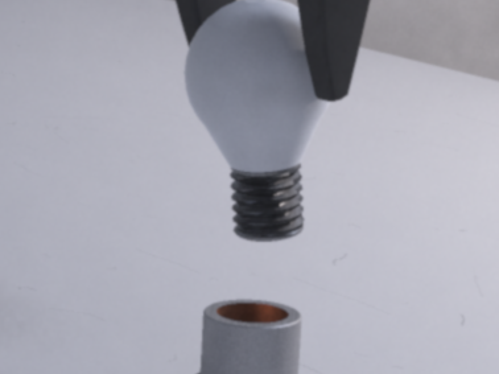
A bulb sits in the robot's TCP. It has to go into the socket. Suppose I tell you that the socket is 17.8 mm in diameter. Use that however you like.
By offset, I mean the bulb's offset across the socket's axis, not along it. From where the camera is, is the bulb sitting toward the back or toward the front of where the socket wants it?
front
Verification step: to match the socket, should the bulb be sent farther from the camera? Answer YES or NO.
YES
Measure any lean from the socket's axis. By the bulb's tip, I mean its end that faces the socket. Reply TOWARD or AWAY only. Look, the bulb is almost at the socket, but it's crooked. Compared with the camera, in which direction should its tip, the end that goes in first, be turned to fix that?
TOWARD
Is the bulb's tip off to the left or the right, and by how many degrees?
The right, 6.5°
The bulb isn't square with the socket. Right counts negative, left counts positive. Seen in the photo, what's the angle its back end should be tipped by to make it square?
-6.5°
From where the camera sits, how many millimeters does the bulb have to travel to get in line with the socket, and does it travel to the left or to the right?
2.8 mm, to the left
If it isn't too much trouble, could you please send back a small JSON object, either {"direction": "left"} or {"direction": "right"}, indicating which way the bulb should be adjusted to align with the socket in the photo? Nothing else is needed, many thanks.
{"direction": "left"}
